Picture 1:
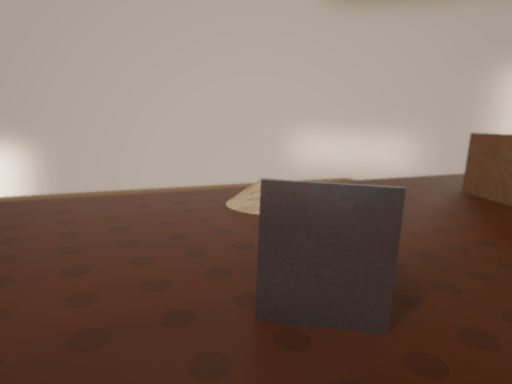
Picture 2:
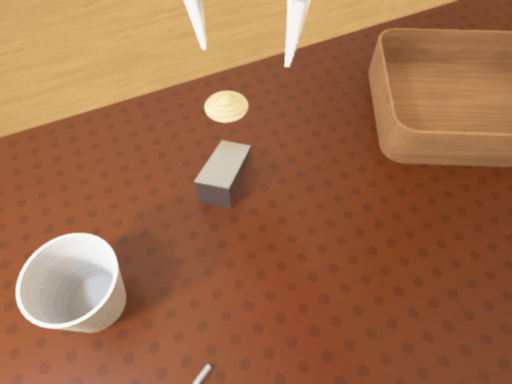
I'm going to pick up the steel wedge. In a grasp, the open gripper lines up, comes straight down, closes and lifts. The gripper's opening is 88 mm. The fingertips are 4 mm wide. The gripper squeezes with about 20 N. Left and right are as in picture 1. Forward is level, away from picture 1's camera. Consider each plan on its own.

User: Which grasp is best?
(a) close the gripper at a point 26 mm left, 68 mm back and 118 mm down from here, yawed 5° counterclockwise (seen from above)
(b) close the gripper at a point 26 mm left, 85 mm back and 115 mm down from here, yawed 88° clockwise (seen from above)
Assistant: (a)

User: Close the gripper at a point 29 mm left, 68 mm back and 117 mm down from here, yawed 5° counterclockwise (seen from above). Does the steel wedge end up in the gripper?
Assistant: Yes.

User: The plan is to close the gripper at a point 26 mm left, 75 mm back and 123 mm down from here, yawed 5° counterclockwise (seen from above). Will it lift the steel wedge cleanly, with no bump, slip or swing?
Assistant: Yes

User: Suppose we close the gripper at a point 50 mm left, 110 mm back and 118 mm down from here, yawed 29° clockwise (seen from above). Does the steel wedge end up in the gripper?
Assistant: No

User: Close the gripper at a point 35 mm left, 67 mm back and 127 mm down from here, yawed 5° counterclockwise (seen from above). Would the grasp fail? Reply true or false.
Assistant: false

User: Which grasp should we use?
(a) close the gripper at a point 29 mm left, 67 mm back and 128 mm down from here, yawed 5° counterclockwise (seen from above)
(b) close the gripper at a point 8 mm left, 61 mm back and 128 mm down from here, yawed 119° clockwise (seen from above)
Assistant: (a)

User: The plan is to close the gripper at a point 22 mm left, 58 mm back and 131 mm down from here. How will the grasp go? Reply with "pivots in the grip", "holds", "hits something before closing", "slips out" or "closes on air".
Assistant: holds

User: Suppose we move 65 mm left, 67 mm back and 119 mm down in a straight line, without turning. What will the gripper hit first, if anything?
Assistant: The steel wedge
